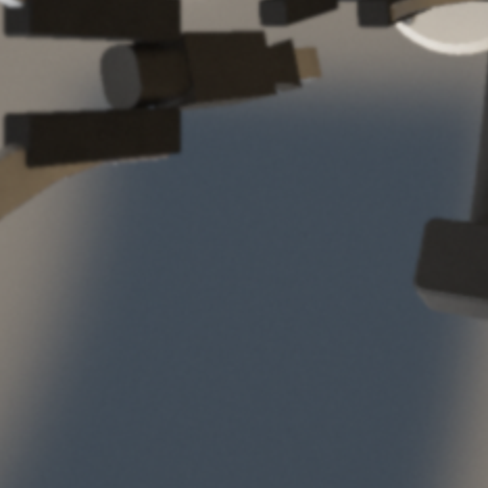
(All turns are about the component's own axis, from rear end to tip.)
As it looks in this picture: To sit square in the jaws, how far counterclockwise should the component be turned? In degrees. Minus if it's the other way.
-12
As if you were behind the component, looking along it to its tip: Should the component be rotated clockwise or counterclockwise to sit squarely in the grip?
Clockwise
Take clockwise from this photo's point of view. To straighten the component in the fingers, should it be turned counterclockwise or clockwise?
Clockwise
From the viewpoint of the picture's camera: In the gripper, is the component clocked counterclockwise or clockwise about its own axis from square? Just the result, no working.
Counterclockwise
